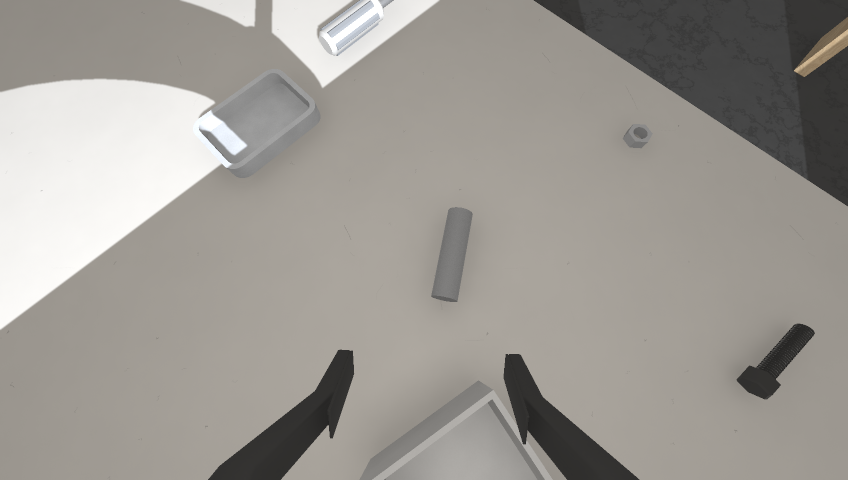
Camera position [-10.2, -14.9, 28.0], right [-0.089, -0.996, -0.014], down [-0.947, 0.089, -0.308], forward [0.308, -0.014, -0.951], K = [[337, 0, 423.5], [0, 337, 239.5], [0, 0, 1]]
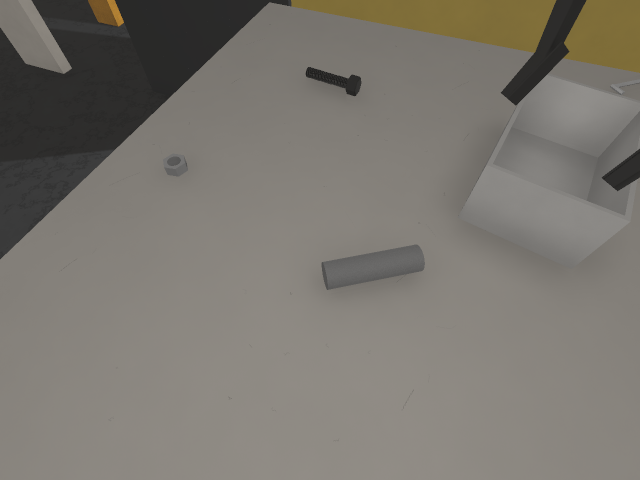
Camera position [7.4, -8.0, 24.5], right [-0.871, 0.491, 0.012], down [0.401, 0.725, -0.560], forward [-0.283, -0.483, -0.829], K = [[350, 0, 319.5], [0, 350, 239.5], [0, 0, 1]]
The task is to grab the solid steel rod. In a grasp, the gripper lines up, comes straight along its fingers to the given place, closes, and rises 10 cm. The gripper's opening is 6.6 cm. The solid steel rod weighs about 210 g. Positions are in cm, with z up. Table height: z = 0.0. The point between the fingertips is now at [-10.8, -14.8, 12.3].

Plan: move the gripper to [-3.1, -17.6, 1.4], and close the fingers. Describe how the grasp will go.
It's held firmly, and lifts cleanly.

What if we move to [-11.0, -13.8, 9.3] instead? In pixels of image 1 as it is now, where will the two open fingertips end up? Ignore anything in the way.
[345, 366] and [472, 370]

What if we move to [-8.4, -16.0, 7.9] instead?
[388, 315] and [501, 317]
